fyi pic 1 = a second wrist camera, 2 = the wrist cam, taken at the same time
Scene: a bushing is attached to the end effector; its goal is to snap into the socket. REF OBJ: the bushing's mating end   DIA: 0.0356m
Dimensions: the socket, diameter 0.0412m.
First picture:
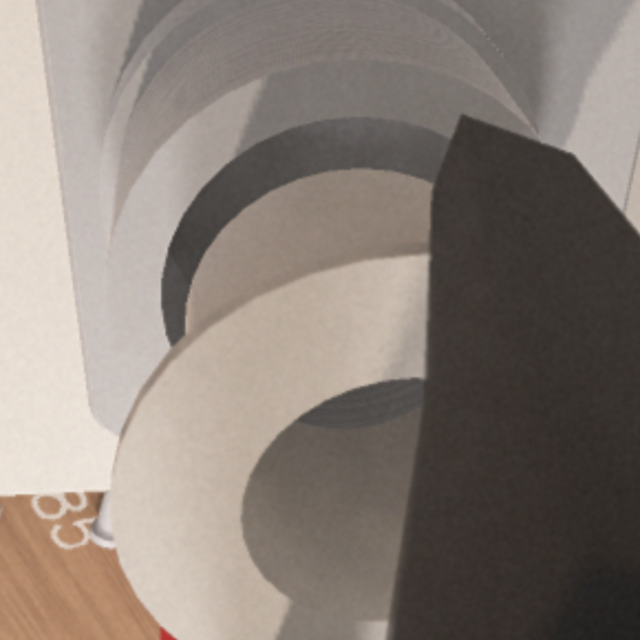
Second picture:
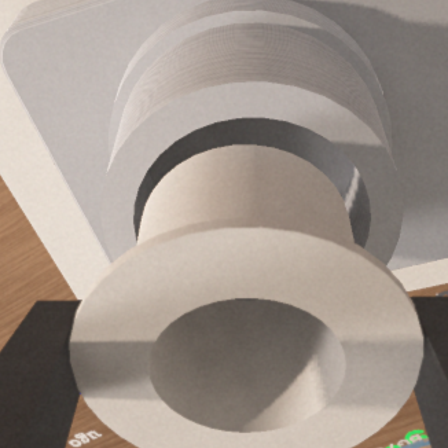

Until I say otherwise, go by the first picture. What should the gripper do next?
It's lined up and straight, so slide it straight in.

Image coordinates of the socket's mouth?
(353, 302)

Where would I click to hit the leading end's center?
(353, 327)

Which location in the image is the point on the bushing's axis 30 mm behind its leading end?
(399, 506)

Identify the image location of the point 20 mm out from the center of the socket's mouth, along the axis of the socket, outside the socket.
(380, 406)

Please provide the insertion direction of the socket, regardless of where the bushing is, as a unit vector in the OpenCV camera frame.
[-0.17, -0.62, 0.77]

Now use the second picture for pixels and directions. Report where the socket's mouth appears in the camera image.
(252, 229)

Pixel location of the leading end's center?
(245, 240)

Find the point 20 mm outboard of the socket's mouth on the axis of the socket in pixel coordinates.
(254, 305)

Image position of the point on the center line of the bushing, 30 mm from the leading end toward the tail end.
(247, 369)

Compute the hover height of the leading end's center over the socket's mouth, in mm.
3.3 mm

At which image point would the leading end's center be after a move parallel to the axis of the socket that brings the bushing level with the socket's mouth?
(245, 229)

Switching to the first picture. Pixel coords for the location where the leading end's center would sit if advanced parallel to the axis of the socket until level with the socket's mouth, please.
(349, 311)

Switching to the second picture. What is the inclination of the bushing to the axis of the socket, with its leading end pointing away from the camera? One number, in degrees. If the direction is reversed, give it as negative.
0

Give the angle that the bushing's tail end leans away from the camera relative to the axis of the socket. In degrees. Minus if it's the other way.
0
